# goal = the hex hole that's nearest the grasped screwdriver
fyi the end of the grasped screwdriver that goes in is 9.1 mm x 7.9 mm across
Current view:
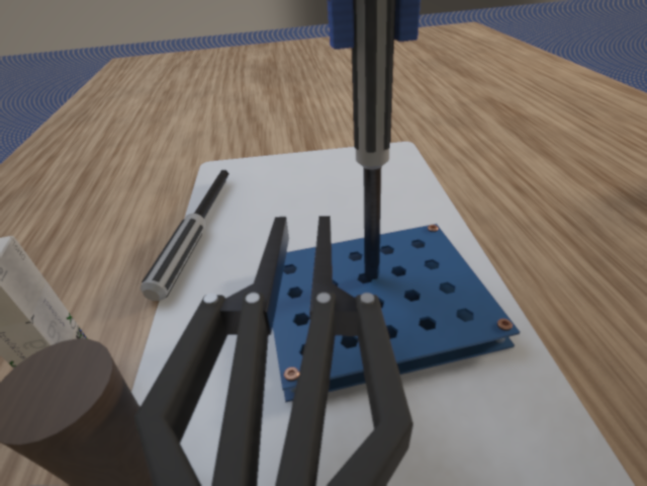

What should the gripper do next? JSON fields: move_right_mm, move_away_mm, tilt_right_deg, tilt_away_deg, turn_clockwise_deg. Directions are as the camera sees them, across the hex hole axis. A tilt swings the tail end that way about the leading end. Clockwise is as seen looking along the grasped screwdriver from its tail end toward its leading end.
{"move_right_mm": -4.1, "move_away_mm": 0.1, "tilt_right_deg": 1, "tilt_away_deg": -2, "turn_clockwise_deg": -1}
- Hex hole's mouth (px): (365, 278)
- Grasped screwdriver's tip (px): (371, 275)
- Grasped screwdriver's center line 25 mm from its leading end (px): (372, 241)
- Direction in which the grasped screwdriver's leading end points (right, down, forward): [0.07, 0.79, 0.60]
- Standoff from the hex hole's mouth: 2.0 mm
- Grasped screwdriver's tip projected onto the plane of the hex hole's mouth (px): (371, 278)
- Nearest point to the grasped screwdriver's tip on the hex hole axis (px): (365, 275)
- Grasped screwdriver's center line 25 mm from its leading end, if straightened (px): (372, 243)
